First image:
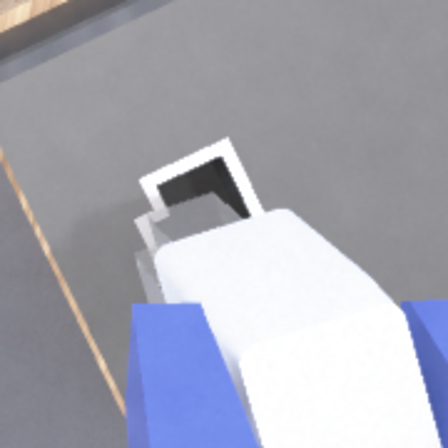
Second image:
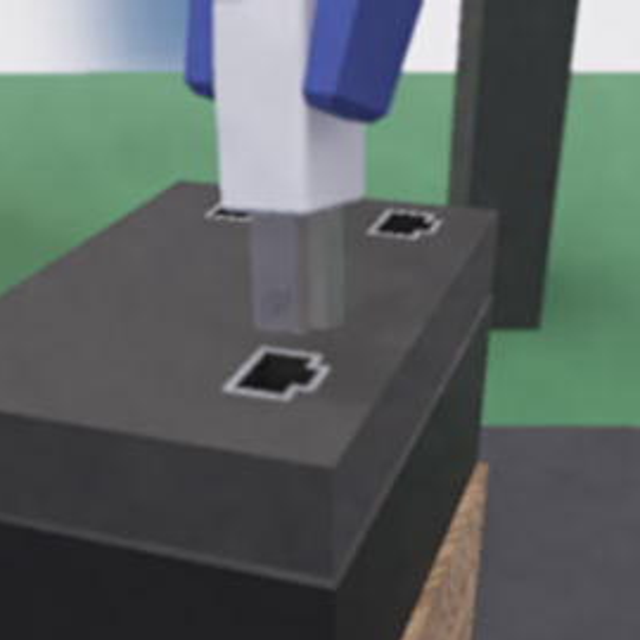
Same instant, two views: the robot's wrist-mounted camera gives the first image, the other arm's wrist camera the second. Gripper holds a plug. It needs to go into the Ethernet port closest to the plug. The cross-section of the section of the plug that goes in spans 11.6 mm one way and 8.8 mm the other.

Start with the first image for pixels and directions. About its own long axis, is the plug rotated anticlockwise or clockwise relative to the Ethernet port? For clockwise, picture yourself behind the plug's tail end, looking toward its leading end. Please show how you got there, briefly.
Across its leading end, its midline runs from (151, 274) to (241, 246)
Matched to the Ethernet port, that would run from (154, 280) to (238, 239)
So it's rolled about 9° clockwise
Answer: clockwise
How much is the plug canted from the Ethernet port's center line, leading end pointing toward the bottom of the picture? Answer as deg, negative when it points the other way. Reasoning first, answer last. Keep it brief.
Leading end at (196, 260)
30 mm back along its center line: (308, 385)
If it were straight, that would be at (259, 343)
The difference has a component of 42.4 px toward the bottom of the picture
At about 13.48 px/mm, that's 42.4 / 13.48 = 3.1 mm
Its tail end leans asin(3.1 / 30) = 6° that way, so its leading end points toward the top of the picture
Answer: -6
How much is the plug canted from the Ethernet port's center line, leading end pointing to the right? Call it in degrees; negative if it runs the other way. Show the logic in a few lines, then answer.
Leading end at (196, 260)
30 mm back along its center line: (308, 385)
If it were straight, that would be at (259, 343)
The difference has a component of 50.1 px to the right
At about 13.67 px/mm, that's 50.1 / 13.67 = 3.7 mm
Its tail end leans asin(3.7 / 30) = 7° that way, so its leading end points to the left
Answer: -7
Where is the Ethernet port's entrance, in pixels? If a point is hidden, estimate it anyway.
(216, 226)
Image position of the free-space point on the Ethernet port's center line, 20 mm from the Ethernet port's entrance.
(255, 269)
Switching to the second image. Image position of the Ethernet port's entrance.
(274, 372)
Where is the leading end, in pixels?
(298, 323)
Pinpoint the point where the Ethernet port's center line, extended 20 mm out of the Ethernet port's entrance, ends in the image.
(269, 228)
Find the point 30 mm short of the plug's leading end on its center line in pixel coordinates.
(291, 75)
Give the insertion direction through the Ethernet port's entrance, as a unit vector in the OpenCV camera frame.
[0.01, 0.82, 0.58]
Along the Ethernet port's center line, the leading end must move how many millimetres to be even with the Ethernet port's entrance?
7.6 mm
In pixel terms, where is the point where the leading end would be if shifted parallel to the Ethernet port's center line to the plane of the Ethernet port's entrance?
(299, 375)
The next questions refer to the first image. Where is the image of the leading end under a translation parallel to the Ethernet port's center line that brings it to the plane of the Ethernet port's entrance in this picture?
(184, 244)
